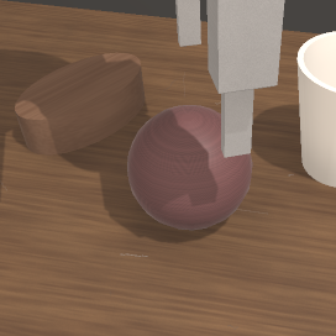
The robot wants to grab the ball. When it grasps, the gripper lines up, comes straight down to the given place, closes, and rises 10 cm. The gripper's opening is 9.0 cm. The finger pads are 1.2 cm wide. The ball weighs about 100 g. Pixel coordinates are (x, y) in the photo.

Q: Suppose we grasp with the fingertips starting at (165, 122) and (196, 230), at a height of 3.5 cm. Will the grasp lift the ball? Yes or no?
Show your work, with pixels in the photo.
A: Way in: clear.
The fingers overlap it by 3.4 cm from their tips.
Width at the pads: 6.8 cm
Once gripped, the pads press on it head-on.
Weight: about 100 g
Center of mass: (190, 168), 0.7 cm horizontally from the middle of where it's gripped
The pads can hold that.
Answer: Yes
